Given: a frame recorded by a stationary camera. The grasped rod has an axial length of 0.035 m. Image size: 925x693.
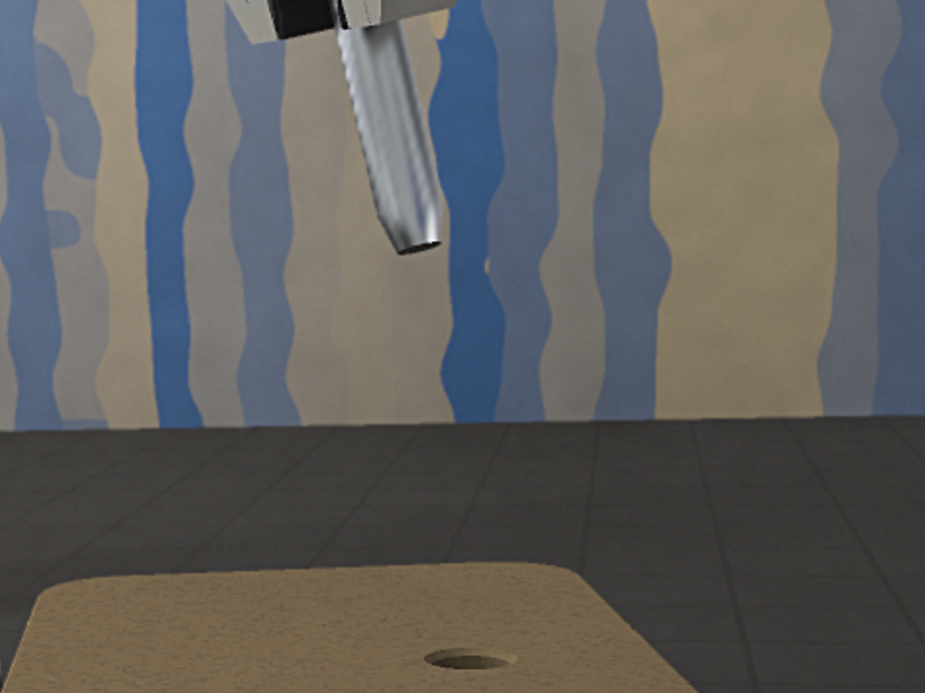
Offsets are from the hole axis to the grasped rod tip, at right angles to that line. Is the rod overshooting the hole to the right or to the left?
left

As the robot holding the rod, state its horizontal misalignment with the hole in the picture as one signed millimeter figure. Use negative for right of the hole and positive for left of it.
+4.3 mm

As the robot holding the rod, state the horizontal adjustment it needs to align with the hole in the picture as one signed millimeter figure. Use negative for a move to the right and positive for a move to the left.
-4.3 mm

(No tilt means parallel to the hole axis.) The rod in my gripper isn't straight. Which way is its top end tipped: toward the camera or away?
Away from the camera.

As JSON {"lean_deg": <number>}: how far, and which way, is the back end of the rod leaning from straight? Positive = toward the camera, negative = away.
{"lean_deg": -12}

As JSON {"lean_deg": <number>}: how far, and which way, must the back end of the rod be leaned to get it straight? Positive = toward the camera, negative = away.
{"lean_deg": 12}

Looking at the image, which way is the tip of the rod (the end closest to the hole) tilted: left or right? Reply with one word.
right
